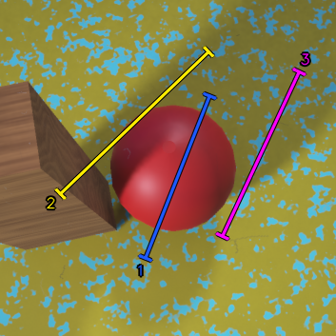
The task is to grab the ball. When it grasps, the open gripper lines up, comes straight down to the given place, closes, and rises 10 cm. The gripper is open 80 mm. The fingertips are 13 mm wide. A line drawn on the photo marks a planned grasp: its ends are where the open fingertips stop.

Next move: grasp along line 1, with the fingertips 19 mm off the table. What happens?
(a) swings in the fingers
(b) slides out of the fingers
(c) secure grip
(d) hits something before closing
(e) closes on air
c
